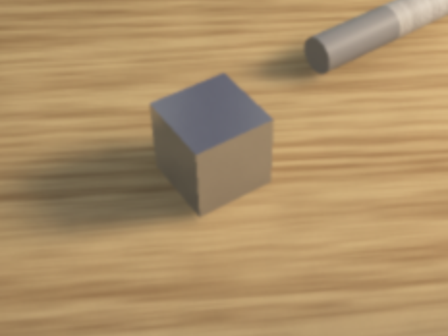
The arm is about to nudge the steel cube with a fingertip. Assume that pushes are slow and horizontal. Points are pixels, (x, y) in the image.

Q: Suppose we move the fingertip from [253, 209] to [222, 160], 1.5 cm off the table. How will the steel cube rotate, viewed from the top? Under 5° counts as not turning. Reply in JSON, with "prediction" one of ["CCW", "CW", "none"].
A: {"prediction": "none"}
